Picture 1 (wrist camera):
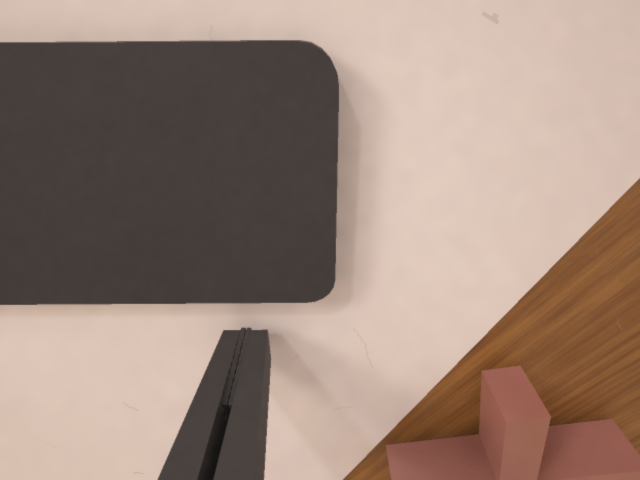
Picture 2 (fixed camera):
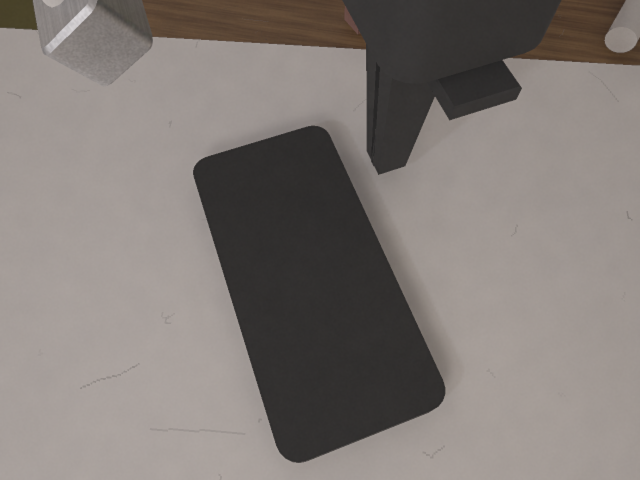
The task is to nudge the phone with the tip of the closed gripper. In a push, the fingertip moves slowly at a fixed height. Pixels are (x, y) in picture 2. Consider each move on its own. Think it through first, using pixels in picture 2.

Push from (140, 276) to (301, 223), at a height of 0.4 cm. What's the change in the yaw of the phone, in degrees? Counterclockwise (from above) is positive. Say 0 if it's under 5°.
Center of mass: (306, 272)
Looking along the push, its line passes 2.4 cm left of the center of mass.
Pushing on the left turns it clockwise.
Answer: -27

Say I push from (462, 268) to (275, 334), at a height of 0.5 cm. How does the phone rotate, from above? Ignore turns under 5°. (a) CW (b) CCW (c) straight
Center of mass: (306, 272)
Looking along the push, its line passes 2.2 cm left of the center of mass.
Pushing on the left turns it clockwise.
Answer: a

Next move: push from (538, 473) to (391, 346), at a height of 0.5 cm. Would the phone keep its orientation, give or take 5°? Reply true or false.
Center of mass: (306, 272)
The line of the push goes through the center of mass.
That leaves almost no lever to turn it.
Answer: true

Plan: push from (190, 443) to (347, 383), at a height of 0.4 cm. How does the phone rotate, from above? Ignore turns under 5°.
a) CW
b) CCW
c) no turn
Center of mass: (306, 272)
Looking along the push, its line passes 5.2 cm right of the center of mass.
Pushing on the right turns it counterclockwise.
Answer: b

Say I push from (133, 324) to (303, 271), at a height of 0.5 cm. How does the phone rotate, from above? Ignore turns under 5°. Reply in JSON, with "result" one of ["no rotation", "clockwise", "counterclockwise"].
Center of mass: (306, 272)
Looking along the push, its line passes 0.1 cm left of the center of mass.
That leaves almost no lever to turn it.
Answer: {"result": "no rotation"}
